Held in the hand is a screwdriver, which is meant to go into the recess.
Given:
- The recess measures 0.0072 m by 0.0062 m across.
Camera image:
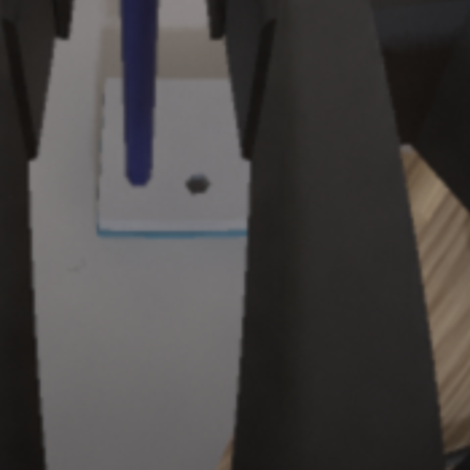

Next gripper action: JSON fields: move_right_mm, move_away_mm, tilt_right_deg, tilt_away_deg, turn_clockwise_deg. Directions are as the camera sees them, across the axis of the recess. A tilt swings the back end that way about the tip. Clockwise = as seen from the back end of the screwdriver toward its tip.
{"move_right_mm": 15.1, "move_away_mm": 8.7, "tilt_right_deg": 1, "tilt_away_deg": -5, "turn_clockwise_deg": 1}
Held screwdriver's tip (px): [138, 177]
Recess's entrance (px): [197, 183]
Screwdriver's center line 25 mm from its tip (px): [138, 132]
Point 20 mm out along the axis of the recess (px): [203, 161]
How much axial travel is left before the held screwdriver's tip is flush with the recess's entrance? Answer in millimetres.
Hard to tell from this far: roughly 11 to 32 mm. A closer look would settle it.
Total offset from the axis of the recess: 17.4 mm
